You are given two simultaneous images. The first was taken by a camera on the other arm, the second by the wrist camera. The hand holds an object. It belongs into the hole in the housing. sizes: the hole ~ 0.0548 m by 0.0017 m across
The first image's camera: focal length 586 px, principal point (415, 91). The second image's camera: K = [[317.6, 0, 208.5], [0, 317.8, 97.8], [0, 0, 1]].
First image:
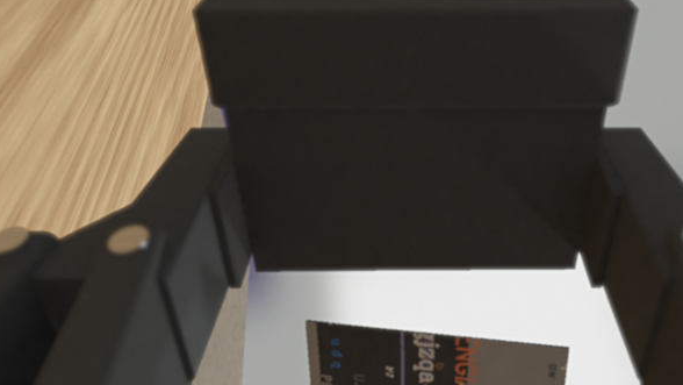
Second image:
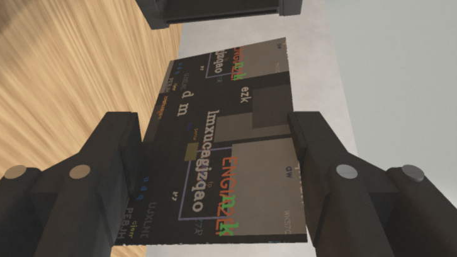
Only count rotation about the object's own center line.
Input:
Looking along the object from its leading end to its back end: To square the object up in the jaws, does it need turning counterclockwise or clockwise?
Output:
Counterclockwise
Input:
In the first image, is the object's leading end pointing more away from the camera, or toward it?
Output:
Toward
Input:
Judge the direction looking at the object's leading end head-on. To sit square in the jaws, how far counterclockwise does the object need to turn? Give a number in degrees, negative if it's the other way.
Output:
18
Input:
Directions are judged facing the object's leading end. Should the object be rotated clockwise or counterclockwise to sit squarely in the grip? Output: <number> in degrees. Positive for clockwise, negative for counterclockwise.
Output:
-18
